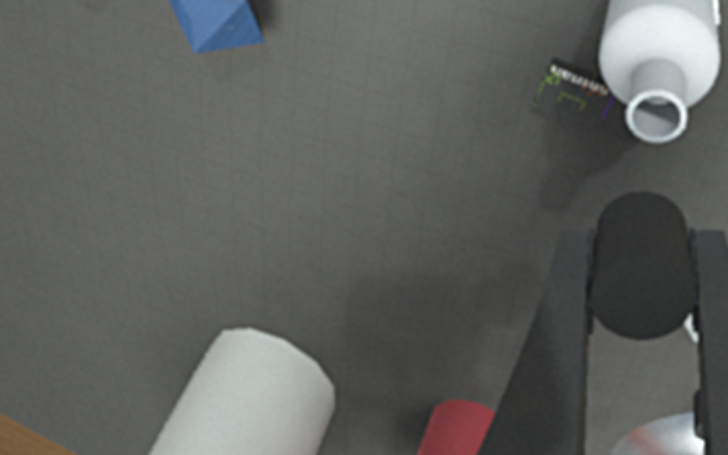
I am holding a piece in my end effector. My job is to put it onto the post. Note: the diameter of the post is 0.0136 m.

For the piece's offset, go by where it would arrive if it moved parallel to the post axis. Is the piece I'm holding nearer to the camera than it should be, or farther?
It's farther than it should be.
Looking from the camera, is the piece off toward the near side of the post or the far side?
Far side
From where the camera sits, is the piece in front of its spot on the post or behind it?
behind
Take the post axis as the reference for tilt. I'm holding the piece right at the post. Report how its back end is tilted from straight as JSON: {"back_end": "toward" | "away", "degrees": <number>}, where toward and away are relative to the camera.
{"back_end": "toward", "degrees": 8}
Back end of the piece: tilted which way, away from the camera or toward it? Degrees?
Toward the camera, 8°
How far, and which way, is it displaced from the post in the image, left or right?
1.7 mm left
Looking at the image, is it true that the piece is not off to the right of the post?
Yes
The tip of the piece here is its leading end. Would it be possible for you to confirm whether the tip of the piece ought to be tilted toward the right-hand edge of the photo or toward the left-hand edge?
It ought to be tilted toward the right-hand edge.
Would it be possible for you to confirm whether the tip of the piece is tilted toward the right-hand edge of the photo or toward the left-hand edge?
It is tilted toward the left-hand edge.
